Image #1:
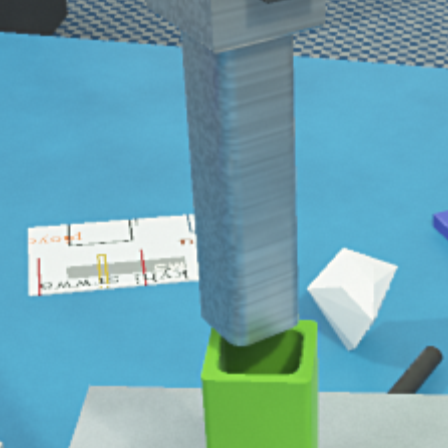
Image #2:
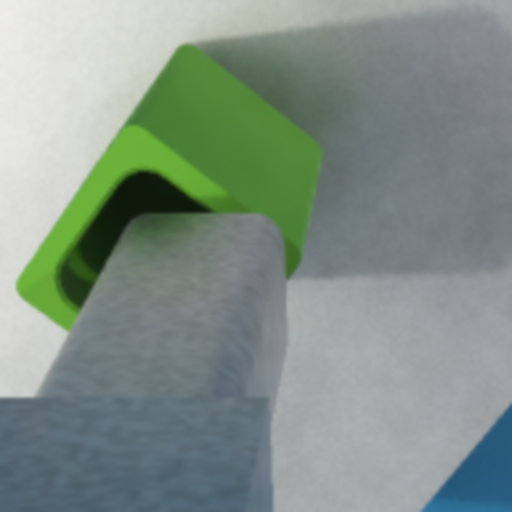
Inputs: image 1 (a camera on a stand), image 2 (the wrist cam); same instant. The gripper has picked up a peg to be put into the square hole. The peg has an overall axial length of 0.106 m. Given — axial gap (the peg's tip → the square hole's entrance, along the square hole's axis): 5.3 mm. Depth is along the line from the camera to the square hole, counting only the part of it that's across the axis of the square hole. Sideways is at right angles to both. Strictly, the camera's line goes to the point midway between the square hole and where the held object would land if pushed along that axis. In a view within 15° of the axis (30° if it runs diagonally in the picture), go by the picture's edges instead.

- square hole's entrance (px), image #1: (261, 349)
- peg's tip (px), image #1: (250, 317)
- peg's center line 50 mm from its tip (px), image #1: (241, 125)
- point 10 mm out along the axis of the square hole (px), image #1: (259, 314)
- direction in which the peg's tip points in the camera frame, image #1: [-0.07, 0.81, 0.58]
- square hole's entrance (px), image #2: (158, 272)
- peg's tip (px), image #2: (205, 293)
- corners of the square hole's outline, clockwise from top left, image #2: (137, 157), (270, 259), (177, 381), (46, 285)
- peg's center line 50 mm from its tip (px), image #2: (152, 445)
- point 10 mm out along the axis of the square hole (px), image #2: (147, 296)
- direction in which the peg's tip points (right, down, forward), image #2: [0.00, -0.45, 0.89]
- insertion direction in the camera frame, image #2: [0.00, -0.45, 0.89]
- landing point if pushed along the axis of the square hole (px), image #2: (210, 281)
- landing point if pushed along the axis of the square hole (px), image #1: (250, 335)
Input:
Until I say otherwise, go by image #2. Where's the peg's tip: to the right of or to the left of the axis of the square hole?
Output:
right
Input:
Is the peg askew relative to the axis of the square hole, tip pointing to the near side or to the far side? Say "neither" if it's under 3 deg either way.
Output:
neither
